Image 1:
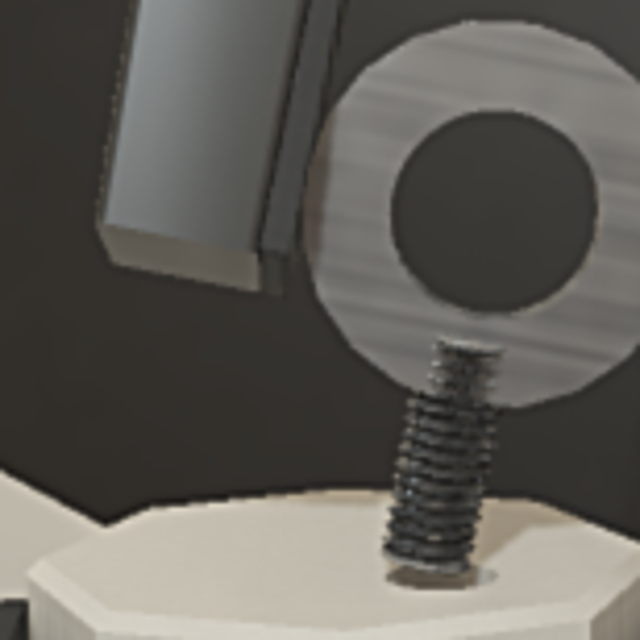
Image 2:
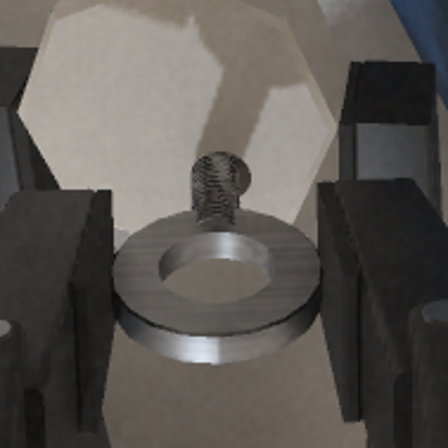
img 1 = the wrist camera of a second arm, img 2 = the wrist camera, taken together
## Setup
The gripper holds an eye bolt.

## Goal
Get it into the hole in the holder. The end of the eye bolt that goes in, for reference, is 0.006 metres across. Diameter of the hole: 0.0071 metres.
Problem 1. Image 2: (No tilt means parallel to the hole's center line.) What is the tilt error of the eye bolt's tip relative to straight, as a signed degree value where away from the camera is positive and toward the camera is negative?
+4°

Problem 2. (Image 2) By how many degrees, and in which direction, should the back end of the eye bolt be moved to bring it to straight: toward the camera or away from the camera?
4°, away from the camera

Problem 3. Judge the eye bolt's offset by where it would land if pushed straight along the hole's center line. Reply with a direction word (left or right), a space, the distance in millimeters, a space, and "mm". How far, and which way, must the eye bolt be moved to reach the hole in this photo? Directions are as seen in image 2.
right 1.3 mm

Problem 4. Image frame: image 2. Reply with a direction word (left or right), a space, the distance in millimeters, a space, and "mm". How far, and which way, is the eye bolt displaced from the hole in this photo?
left 1.3 mm

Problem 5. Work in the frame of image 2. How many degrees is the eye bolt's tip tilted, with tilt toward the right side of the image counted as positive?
-11°
